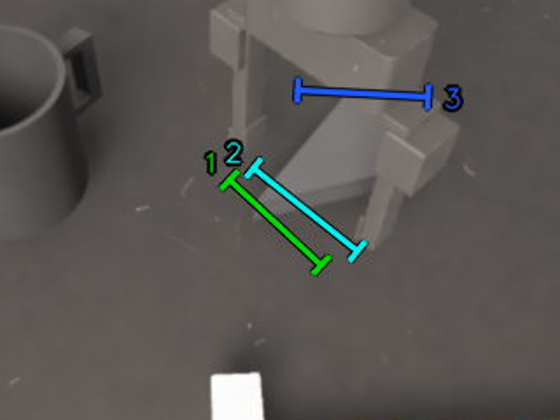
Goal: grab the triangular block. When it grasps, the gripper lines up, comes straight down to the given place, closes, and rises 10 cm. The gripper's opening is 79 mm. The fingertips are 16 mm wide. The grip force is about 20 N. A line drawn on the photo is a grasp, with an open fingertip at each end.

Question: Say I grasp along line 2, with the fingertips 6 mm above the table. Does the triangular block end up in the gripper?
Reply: Yes.
